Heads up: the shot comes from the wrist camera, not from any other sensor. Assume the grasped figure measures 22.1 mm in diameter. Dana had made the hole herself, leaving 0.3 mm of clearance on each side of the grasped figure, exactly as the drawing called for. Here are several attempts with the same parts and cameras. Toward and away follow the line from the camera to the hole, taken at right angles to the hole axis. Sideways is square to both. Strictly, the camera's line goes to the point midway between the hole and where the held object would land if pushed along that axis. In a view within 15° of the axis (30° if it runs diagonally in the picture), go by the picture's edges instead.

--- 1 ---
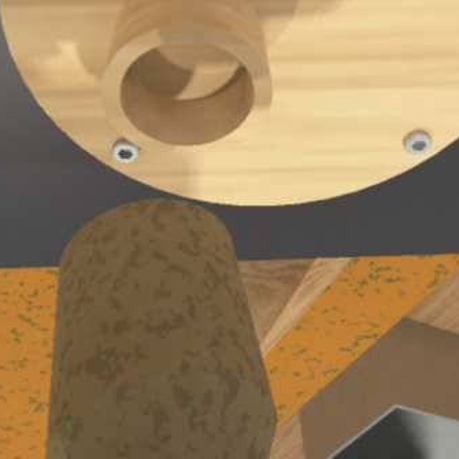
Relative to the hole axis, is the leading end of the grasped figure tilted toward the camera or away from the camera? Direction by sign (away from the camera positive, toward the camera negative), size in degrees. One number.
5
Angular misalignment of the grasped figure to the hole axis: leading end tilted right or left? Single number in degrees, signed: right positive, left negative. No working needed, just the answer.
-9
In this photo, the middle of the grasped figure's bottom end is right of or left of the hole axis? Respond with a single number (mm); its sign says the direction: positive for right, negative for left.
-5
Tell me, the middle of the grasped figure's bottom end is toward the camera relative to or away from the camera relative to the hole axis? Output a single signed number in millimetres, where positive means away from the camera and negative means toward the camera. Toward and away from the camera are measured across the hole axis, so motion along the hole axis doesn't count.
4

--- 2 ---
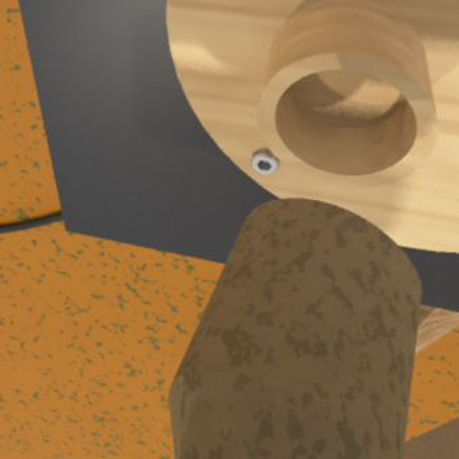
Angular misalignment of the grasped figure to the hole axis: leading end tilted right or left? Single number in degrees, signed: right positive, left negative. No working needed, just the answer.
11
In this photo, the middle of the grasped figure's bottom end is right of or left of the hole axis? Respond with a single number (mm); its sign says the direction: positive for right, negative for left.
-2
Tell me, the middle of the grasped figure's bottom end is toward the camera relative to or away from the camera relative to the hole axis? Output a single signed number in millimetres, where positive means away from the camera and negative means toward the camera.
-2

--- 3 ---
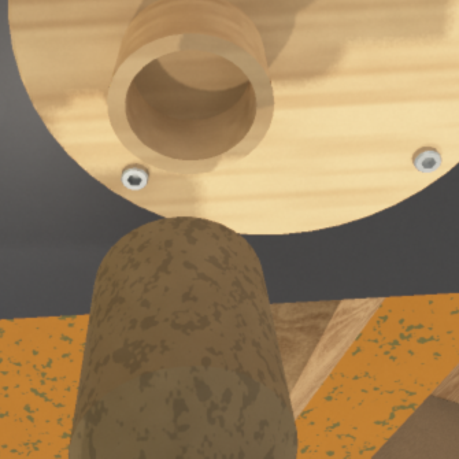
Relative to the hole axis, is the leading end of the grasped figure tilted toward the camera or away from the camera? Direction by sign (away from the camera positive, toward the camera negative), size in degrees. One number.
7
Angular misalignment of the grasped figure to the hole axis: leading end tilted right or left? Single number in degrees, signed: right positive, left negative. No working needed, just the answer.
-3
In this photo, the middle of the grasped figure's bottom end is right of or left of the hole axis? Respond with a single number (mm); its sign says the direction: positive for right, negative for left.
-1
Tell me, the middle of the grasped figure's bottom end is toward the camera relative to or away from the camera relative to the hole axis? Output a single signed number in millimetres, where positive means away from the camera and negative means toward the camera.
8

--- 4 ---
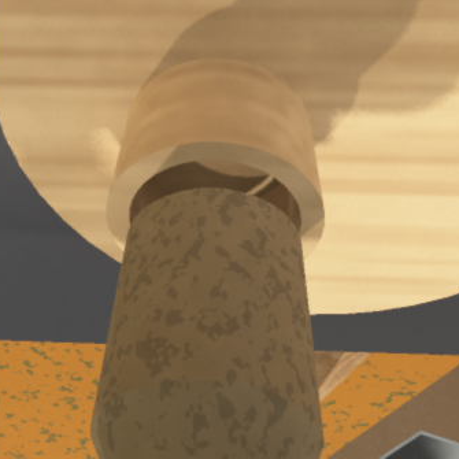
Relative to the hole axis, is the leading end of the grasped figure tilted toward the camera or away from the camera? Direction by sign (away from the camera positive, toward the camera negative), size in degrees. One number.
0
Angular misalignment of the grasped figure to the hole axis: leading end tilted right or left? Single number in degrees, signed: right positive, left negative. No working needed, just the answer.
0
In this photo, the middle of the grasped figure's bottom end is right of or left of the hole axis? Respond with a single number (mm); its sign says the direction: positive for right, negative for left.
0
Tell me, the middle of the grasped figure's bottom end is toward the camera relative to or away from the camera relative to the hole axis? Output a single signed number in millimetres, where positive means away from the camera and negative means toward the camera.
0

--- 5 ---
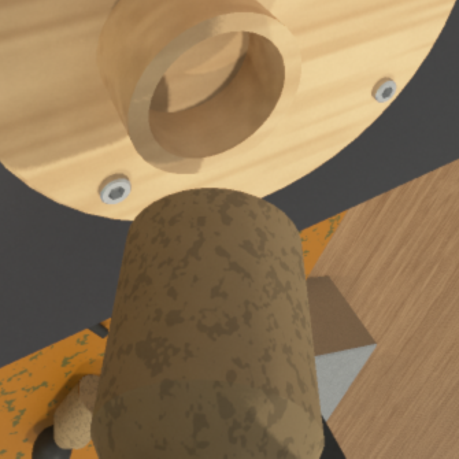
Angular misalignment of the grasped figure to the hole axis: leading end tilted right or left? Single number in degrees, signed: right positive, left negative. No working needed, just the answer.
26
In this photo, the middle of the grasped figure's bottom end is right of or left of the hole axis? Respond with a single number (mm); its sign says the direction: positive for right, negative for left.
-12
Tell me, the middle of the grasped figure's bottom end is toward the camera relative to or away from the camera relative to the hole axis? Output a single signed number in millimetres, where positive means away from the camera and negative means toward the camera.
4

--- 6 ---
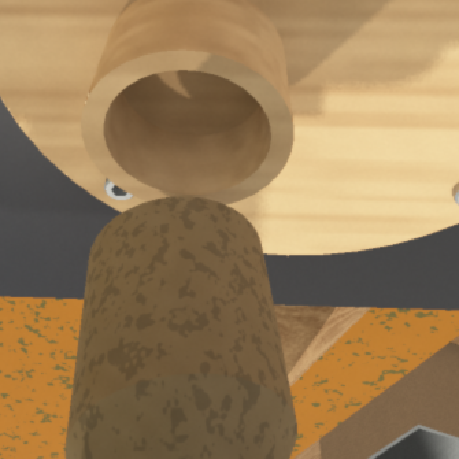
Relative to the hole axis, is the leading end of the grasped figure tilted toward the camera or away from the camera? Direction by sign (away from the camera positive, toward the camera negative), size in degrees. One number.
5
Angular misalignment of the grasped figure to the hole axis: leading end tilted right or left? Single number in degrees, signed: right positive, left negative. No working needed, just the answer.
-7
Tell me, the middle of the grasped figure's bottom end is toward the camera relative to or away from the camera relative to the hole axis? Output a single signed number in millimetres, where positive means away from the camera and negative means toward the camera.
11

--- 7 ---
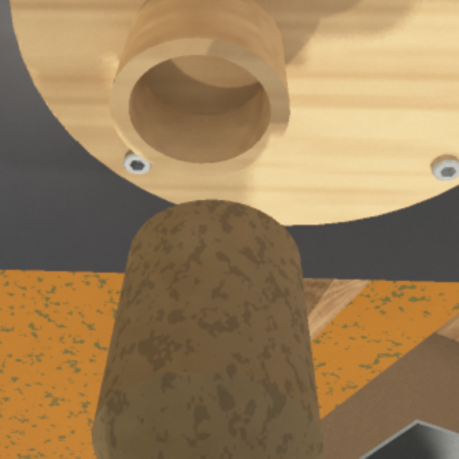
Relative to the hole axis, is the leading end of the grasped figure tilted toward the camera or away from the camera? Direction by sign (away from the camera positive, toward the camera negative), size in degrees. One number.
6
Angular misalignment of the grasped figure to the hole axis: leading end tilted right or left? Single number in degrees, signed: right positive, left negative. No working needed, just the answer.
0
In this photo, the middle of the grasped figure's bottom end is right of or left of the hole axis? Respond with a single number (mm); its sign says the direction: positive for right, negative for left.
3
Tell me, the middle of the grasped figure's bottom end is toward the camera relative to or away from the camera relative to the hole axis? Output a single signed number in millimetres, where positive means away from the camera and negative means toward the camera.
5

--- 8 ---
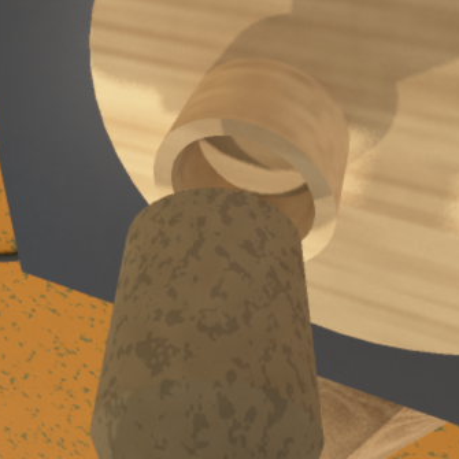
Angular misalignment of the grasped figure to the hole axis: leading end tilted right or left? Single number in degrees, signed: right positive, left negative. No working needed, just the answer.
-17
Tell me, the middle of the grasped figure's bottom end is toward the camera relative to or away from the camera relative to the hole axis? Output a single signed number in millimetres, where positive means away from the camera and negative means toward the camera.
-5
